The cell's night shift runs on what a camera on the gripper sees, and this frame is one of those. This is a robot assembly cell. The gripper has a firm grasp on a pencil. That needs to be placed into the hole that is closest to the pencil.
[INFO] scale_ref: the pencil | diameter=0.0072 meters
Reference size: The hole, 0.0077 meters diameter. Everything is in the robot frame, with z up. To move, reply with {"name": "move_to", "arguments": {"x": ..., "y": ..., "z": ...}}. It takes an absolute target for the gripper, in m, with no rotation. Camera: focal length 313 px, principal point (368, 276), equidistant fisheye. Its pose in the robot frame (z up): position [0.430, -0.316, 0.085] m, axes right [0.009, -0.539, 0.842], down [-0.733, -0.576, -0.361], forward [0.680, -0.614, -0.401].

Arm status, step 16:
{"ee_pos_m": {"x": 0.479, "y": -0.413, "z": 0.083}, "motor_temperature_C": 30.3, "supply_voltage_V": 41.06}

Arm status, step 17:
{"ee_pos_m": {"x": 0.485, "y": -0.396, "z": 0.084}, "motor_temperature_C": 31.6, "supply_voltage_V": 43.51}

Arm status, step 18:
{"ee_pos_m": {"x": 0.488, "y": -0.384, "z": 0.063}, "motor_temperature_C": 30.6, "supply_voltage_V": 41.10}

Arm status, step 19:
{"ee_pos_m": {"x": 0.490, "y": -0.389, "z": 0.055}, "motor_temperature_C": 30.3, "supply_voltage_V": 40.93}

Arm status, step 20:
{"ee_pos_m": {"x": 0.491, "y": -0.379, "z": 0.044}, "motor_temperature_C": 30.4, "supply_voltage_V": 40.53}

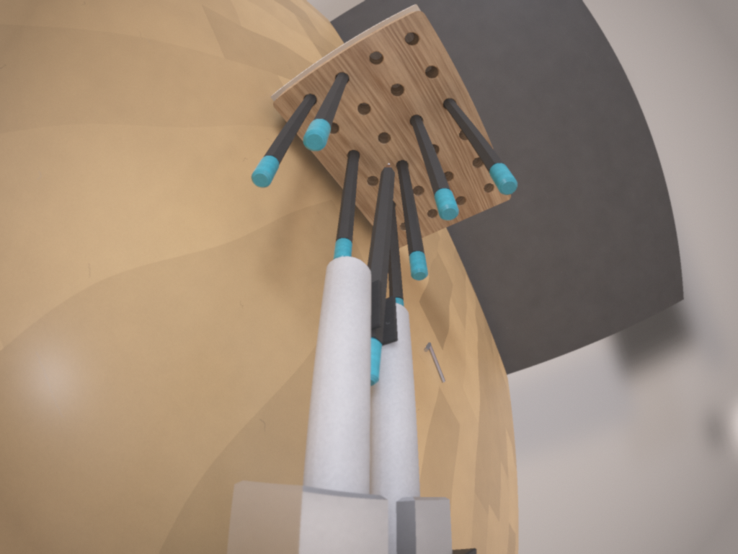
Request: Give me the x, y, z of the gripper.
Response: {"x": 0.491, "y": -0.379, "z": 0.044}

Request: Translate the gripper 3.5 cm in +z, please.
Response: {"name": "move_to", "arguments": {"x": 0.491, "y": -0.379, "z": 0.079}}

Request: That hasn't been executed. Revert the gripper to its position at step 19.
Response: {"name": "move_to", "arguments": {"x": 0.490, "y": -0.389, "z": 0.055}}
